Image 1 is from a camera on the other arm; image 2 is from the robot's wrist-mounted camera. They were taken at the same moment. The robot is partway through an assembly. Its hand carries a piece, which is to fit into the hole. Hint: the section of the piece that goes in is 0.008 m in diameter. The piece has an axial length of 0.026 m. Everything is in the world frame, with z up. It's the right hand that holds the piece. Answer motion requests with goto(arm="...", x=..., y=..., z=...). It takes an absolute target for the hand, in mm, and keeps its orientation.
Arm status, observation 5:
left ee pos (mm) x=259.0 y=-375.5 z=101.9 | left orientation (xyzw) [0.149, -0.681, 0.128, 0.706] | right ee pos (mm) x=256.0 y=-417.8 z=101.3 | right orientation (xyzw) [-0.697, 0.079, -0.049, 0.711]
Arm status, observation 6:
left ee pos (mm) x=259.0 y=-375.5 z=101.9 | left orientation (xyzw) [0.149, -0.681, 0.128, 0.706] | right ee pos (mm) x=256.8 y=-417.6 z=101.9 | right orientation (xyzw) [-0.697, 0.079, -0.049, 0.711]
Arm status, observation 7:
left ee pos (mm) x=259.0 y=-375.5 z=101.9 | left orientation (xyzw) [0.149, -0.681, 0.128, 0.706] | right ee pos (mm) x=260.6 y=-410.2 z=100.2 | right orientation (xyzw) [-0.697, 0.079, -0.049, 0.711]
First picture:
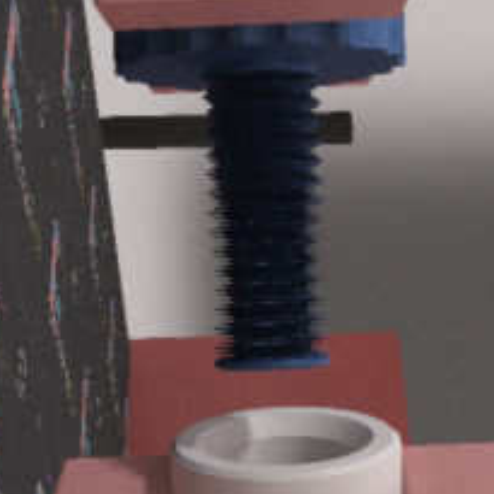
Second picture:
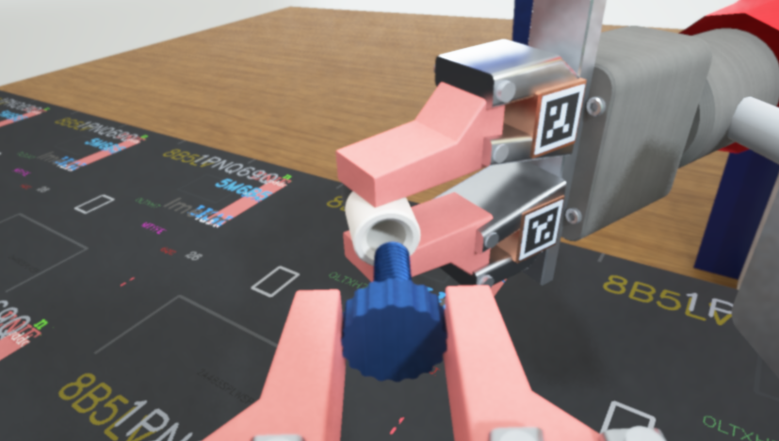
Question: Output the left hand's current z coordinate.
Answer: 101.9

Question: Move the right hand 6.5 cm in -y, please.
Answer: goto(arm="right", x=260.6, y=-475.2, z=100.2)

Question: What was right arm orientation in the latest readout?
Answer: [-0.697, 0.079, -0.049, 0.711]
